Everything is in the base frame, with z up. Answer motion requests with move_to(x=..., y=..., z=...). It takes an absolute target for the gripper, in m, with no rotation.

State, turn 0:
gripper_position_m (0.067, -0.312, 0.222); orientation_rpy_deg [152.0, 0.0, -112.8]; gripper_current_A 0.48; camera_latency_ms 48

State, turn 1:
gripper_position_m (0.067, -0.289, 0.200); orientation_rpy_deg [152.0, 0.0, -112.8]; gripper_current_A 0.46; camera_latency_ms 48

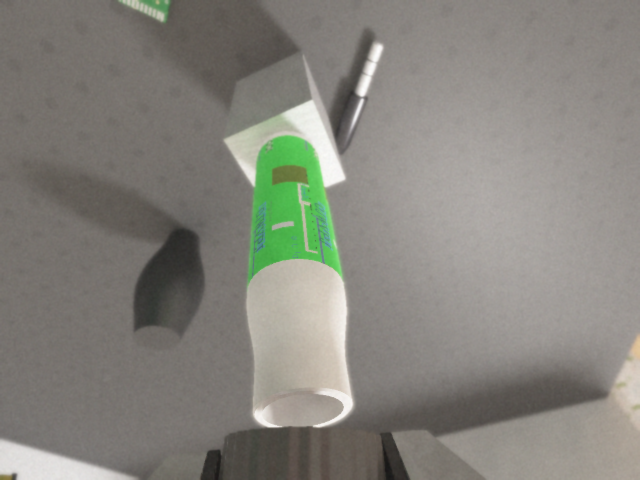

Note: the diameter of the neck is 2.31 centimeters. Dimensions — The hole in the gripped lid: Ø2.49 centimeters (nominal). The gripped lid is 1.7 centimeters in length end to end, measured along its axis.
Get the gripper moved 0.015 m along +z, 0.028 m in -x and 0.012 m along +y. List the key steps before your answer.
Now at (0.067, -0.289, 0.200)
Move by (-0.028, 0.012, 0.015)
x: 0.067 - 0.028 = 0.039
y: -0.289 + 0.012 = -0.277
z: 0.200 + 0.015 = 0.215
Answer: move_to(x=0.039, y=-0.277, z=0.215)

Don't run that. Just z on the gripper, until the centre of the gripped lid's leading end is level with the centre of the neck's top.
move_to(x=0.067, y=-0.289, z=0.191)

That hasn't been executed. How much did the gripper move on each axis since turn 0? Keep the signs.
(0.000, 0.023, -0.022)

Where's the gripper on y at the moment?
-0.289 m
